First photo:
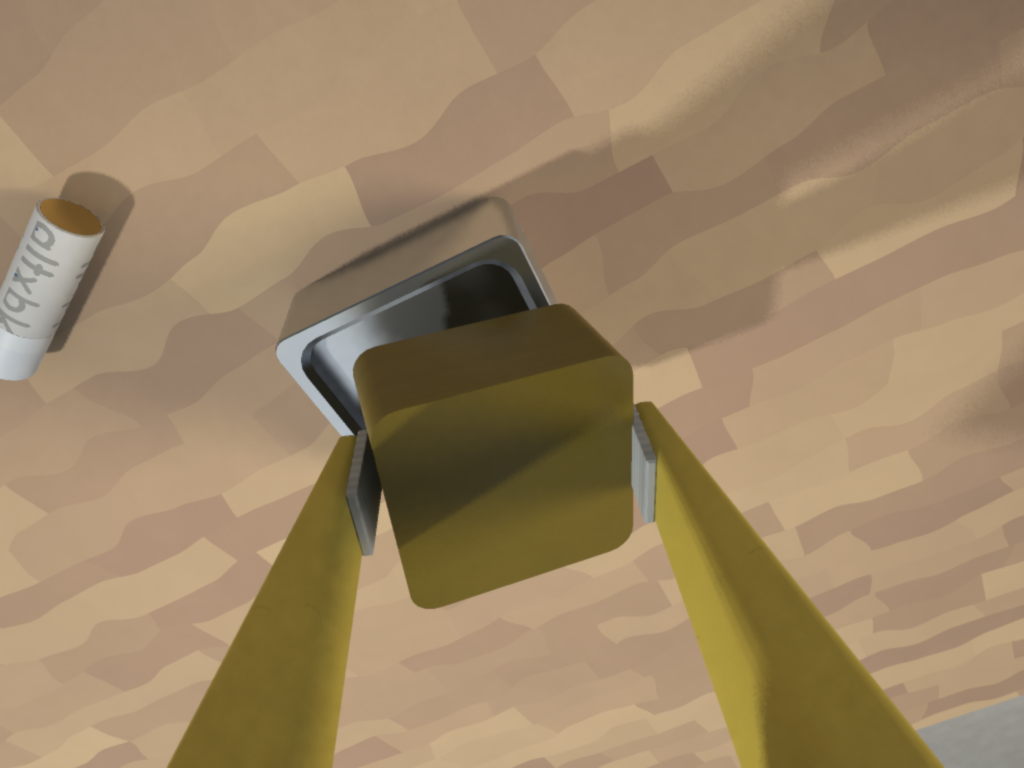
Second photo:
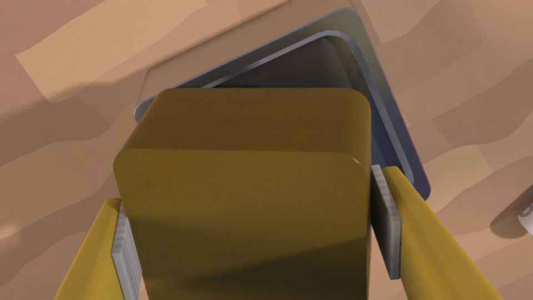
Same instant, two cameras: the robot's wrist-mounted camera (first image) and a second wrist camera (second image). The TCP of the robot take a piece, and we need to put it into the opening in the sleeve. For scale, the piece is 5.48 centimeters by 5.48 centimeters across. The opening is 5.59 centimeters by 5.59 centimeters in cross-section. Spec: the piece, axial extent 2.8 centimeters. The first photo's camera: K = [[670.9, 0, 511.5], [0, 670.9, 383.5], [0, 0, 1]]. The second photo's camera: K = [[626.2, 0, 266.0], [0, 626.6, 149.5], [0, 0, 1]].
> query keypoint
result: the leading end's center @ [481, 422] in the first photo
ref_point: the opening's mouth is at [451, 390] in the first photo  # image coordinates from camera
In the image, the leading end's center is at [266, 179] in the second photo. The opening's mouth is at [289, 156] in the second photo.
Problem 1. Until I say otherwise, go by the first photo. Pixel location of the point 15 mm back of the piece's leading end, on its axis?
[500, 456]
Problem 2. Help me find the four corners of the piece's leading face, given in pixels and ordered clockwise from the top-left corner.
[346, 352], [578, 298], [587, 477], [394, 535]
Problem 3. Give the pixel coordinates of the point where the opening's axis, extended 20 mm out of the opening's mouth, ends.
[453, 439]
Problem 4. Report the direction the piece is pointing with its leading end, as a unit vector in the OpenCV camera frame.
[-0.32, -0.48, 0.82]
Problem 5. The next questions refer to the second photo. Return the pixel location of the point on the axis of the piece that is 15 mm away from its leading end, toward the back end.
[256, 215]
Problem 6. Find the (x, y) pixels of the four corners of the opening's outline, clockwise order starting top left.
[154, 117], [343, 29], [413, 192], [244, 261]
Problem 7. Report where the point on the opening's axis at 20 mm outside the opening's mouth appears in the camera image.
[295, 194]
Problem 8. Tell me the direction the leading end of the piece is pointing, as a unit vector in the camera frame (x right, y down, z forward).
[0.18, -0.55, 0.82]
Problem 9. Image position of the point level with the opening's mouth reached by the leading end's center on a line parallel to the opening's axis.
[264, 155]
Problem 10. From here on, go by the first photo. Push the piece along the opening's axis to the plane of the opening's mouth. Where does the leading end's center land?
[478, 391]
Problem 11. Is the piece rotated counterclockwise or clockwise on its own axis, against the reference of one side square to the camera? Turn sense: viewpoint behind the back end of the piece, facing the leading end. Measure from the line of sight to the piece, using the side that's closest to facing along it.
clockwise
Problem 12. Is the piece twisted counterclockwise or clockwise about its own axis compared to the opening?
clockwise
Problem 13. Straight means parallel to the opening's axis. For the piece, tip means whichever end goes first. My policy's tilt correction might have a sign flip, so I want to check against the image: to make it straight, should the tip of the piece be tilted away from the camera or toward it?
The tip should be tilted toward the camera.
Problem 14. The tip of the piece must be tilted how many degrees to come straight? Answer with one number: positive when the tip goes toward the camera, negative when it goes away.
+4.6°
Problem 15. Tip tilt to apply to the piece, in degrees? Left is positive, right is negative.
-13.0°
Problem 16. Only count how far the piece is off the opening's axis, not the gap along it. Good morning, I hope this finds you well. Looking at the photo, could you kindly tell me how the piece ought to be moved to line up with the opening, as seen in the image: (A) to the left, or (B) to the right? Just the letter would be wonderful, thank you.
A
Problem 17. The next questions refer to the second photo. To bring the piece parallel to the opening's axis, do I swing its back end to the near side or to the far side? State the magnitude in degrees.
near side, 3.4°
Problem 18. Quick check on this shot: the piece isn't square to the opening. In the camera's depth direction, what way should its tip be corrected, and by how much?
Away from the camera, 3.4°
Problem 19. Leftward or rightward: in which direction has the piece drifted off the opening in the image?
Leftward
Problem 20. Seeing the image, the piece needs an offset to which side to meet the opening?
The right
